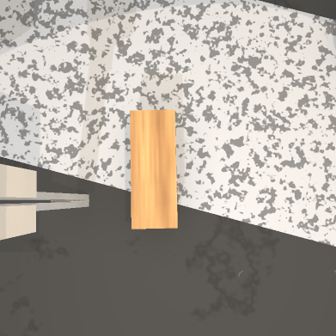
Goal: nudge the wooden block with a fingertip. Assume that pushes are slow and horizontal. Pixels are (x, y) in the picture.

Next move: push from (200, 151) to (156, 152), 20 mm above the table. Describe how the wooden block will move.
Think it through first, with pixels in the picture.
In the picture, it goes mostly left.
The center of mass is at (155, 170).
The push's line passes above the center of mass.
Pushing left, above the center of mass, turns it counterclockwise.
Answer: It slides, and turns counterclockwise by about 20° (seen from above).
